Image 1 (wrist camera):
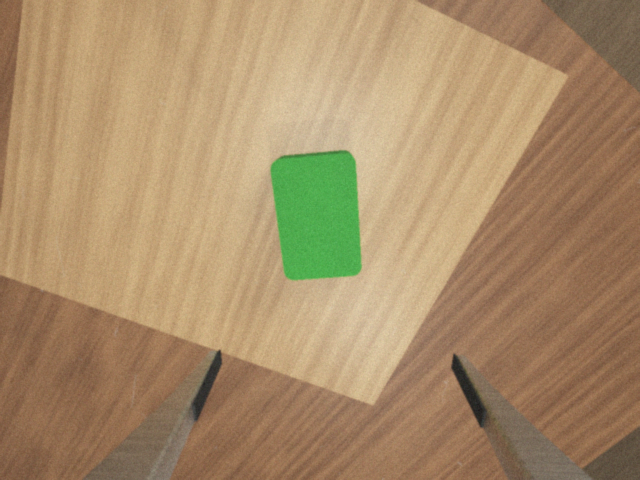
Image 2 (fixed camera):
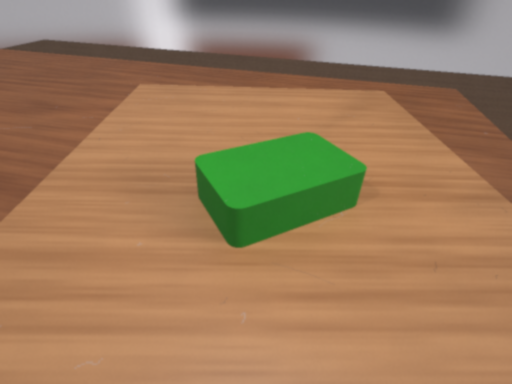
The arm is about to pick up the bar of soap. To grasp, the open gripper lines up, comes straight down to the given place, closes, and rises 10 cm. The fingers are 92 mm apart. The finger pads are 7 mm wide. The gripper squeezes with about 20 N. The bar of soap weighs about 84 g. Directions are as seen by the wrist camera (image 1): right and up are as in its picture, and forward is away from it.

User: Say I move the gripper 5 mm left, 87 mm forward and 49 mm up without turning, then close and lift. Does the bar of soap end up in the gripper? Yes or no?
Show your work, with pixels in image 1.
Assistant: Open fingertips: [251, 236] and [392, 237]
Their height above the table: 27 mm
Way in: clear.
Between the pads: nothing. They close 3 mm short of it.
Answer: No
